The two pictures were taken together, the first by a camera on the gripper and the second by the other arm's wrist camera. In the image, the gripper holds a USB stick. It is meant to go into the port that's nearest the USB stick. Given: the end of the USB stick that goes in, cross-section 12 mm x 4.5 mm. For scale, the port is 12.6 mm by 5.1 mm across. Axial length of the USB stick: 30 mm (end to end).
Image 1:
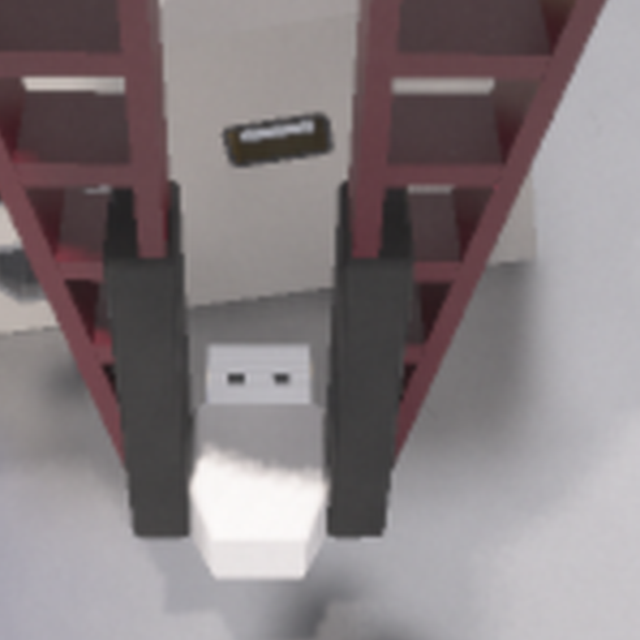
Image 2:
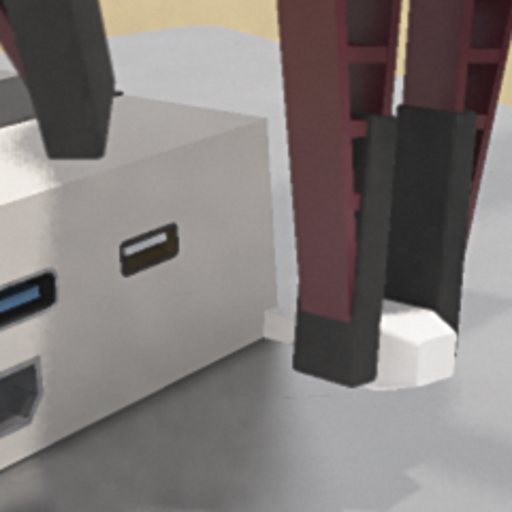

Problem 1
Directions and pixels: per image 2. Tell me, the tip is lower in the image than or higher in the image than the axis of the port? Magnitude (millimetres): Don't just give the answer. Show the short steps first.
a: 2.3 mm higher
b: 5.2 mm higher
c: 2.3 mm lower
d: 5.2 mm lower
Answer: Tip at [287, 318], port at [149, 249]
Gap along the axis ≈ 35.3 mm
Pushed straight in, it lands at [137, 276]
Its miss has a component of 29.7 px down in the image
Scale that way ≈ 5.68 px/mm
Offset = 29.7 / 5.68 = 5.2 mm
=> d
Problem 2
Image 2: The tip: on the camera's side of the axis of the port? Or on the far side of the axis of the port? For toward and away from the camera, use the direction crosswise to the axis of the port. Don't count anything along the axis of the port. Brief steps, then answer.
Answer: Image 2: tip at [287, 318], port at [149, 249]
Image 1: tip at [259, 356], port at [278, 140]
Let g be the gap along the axis, d the offset away from image 2's camera, and s the offset downward in image 2
s ≈ 5.2 mm
In image 2 it looks 24.4 mm out along the axis: 0.71 g + 0.7 d - 0.01 s = 24.4
In image 1 it looks -2.6 mm across the axis (right is positive): 0.95 d - 0.32 s = -2.6
Solving: g = 35.4 mm, d = -1.0 mm
=> camera's side
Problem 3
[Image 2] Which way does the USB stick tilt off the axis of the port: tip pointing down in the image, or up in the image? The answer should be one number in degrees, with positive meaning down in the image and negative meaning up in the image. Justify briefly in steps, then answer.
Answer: Tip at [287, 318]
20 mm back along its center line: [385, 344]
If it were straight, that would be at [385, 344]
The difference has a component of 0.0 px up in the image
At about 6.59 px/mm, that's 0.0 / 6.59 = 0.0 mm
Its rear end leans asin(0.0 / 20) = 0° that way
=> 0
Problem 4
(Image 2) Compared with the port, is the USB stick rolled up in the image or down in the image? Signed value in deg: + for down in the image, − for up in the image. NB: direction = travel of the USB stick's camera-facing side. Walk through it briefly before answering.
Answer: Across its tip, its midline runs from [286, 331] to [288, 304]
Matched to the port, that would run from [288, 331] to [286, 305]
So it's rolled about 11° up in the image
=> -11
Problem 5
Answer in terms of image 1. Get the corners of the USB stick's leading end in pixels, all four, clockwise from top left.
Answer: [207, 343], [310, 343], [309, 370], [208, 370]
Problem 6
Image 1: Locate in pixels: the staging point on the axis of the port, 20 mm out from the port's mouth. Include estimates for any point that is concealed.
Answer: [279, 240]
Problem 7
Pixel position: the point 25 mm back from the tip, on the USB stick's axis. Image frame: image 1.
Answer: [259, 524]
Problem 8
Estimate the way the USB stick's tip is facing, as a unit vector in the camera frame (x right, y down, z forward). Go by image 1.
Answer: [-0.01, -0.77, 0.64]
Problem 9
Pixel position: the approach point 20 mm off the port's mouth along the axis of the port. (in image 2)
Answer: [231, 270]
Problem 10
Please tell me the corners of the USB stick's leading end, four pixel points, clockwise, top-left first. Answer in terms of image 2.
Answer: [263, 309], [312, 299], [310, 326], [261, 337]
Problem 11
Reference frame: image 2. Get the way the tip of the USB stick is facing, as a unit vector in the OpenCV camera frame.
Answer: [-0.79, -0.11, 0.60]
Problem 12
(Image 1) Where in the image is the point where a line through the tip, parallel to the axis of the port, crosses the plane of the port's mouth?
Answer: [259, 169]
